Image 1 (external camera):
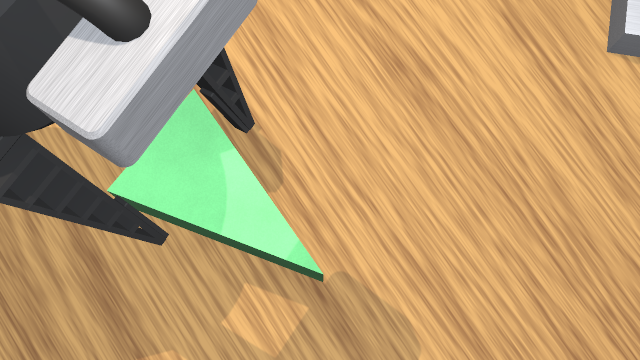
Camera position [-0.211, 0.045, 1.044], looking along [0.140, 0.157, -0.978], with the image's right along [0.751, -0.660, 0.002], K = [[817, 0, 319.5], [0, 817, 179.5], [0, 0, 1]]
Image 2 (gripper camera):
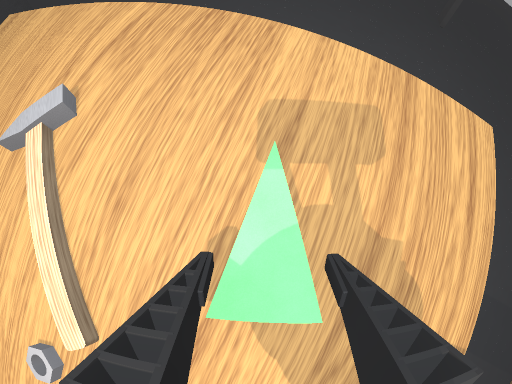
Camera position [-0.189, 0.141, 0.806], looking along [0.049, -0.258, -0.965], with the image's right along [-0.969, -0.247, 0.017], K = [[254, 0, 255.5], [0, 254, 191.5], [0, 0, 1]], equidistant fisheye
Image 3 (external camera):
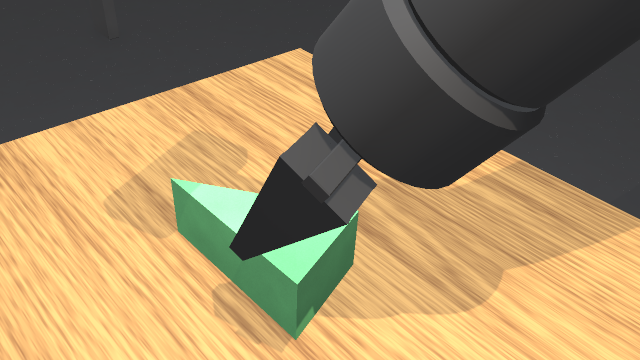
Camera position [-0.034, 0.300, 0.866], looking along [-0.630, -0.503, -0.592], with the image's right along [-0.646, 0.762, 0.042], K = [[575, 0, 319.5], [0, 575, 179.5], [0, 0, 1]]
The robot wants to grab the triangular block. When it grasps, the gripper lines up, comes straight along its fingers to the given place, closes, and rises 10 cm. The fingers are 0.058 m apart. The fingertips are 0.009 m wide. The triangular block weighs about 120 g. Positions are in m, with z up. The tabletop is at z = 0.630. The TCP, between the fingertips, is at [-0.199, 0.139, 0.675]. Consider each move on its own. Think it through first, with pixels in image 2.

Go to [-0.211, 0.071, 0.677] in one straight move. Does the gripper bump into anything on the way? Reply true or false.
Path of the gripper's tip: [270, 261] to [318, 147]
Height above the table: 0.045 m to 0.047 m
Nothing is in the way.
Answer: false

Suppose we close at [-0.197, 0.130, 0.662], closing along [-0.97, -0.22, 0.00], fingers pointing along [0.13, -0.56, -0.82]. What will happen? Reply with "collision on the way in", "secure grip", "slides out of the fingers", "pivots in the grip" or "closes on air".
Open fingertips: [218, 242] and [318, 244]
Their height above the table: 0.032 m
Way in: clear.
The fingers overlap it by 0.014 m from their tips.
Width at the pads: 0.043 m
Once gripped, the pads press on it about 20° from head-on.
Weight: about 120 g
Center of mass: [266, 259]
The pads can hold that.
Answer: secure grip

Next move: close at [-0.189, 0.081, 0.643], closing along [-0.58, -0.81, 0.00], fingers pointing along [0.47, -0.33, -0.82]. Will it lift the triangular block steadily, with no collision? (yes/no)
Open fingertips: [239, 198] and [303, 148]
Their height above the table: 0.013 m
Way in: a finger hits the triangular block at [258, 226].
Answer: no

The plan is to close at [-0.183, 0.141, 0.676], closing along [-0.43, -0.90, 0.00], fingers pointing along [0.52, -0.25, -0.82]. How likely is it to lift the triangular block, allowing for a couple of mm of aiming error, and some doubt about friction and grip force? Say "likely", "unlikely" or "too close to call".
Open fingertips: [202, 298] and [274, 213]
Their height above the table: 0.046 m
Way in: clear.
Between the pads: nothing. They close 0.003 m short of it.
Answer: unlikely

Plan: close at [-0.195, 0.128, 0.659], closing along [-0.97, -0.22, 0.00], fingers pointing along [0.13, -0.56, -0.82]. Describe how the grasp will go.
Open fingertips: [216, 238] and [315, 240]
Their height above the table: 0.029 m
Way in: clear.
The fingers overlap it by 0.016 m from their tips.
Width at the pads: 0.042 m
Once gripped, the pads press on it about 20° from head-on.
Weight: about 120 g
Center of mass: [266, 259]
The pads can hold that.
Answer: It's held firmly, and lifts cleanly.

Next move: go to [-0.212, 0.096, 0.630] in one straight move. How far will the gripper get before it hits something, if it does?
Path of the gripper's tip: [270, 261] to [297, 205]
Height above the table: 0.045 m to 0.000 m
After 0.022 m, a finger hits the triangular block at [229, 258].
Answer: About 0.022 m
